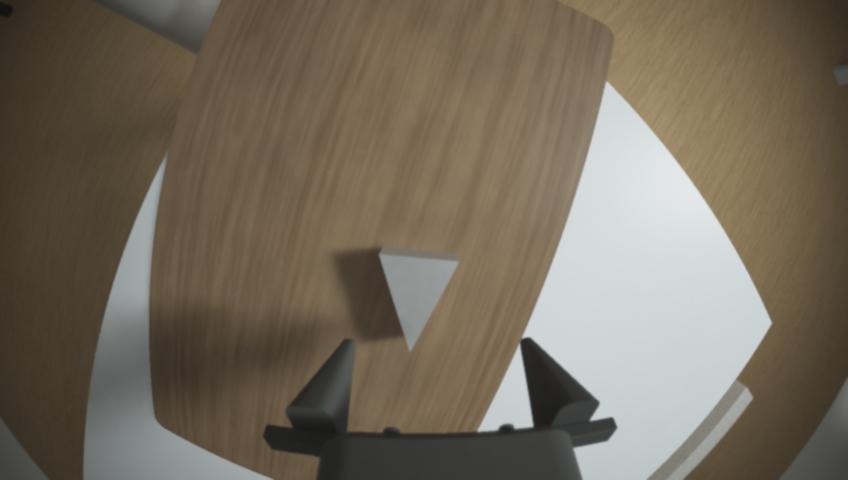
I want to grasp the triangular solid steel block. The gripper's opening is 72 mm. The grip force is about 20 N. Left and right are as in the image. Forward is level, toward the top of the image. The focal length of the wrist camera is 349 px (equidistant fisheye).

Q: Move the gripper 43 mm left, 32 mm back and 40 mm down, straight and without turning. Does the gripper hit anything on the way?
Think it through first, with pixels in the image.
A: Path of the gripper's tip: [439, 344] to [359, 362]
Height above the table: 63 mm to 23 mm
Nothing is in the way.
Answer: No
